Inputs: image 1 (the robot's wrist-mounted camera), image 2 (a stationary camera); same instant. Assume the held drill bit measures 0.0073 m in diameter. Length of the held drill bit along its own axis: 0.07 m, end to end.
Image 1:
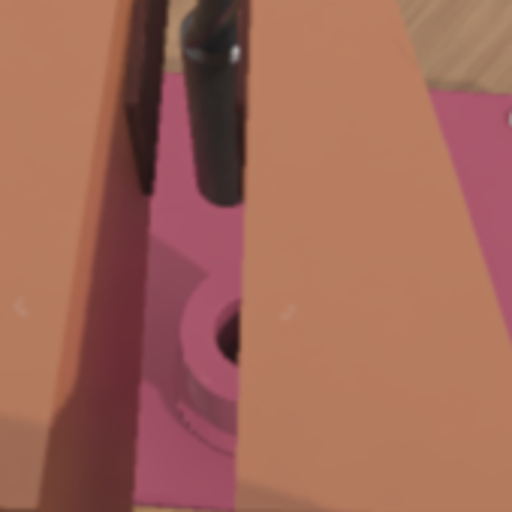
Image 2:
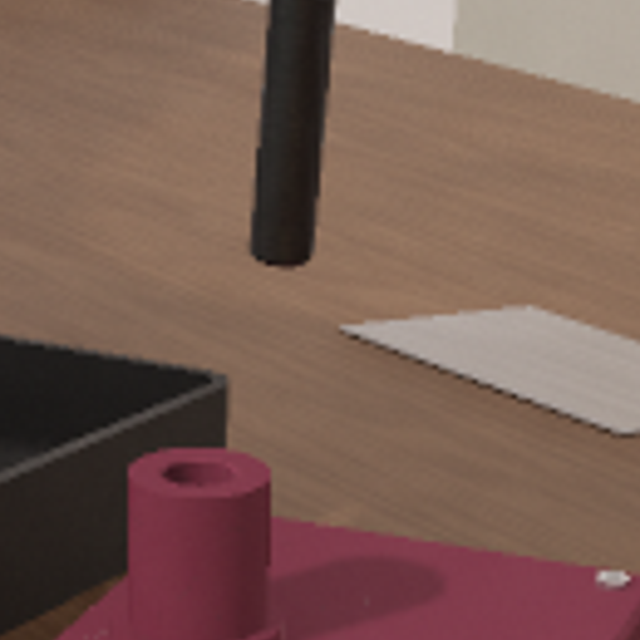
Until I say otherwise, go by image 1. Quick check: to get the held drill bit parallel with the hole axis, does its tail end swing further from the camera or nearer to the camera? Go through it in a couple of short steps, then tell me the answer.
Leading end at [227, 180]
30 mm back along its center line: [217, 35]
If it were straight, that would be at [220, 52]
The difference has a component of 17.4 px further from the camera
At about 9.31 px/mm, that's 17.4 / 9.31 = 1.9 mm
Its tail end leans asin(1.9 / 30) = 4° that way, so its leading end points nearer to the camera
Answer: nearer
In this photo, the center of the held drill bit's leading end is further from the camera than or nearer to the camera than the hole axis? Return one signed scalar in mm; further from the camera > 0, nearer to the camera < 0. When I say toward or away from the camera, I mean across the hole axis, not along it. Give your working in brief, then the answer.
Image 1: leading end at [227, 180], hole at [246, 330]
Image 2: leading end at [280, 259], hole at [199, 472]
Let g be the gap along the axis, d the offset away from image 1's camera, and s the offset to the right in image 1
s ≈ -1.5 mm
In image 1 it looks 15.8 mm out along the axis: 0.28 g + 0.96 d + 0.02 s = 15.8
In image 2 it looks 24.1 mm out along the axis: 0.93 g - 0.09 d - 0.34 s = 24.1
Solving: g = 26.2 mm, d = 8.8 mm
Answer: 8.8
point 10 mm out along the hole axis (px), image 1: [245, 304]
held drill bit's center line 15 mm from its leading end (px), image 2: [291, 130]
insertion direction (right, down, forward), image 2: [-0.01, 0.91, 0.41]
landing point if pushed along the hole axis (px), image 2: [276, 475]
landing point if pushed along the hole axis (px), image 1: [232, 260]
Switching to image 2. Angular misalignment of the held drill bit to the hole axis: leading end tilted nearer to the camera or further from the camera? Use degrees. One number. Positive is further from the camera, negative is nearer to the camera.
0
